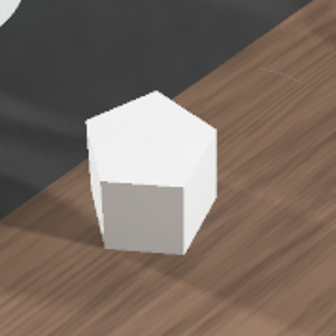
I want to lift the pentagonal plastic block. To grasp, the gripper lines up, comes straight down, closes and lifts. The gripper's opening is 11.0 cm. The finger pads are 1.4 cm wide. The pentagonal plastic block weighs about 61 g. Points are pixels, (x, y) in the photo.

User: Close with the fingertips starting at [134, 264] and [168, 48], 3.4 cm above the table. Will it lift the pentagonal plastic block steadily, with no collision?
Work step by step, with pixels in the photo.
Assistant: Way in: clear.
The fingers overlap it by 0.7 cm from their tips.
Width at the pads: 4.7 cm
Once gripped, the pads press on it head-on.
Weight: about 61 g
Center of mass: [149, 176], 0.3 cm horizontally from the middle of where it's gripped
The pads can hold that.
Answer: Yes
